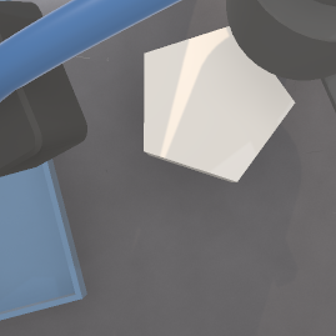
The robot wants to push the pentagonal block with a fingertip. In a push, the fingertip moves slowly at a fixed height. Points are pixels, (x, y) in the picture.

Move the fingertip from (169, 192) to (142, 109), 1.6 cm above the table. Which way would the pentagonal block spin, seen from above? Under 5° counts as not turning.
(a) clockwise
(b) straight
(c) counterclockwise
a
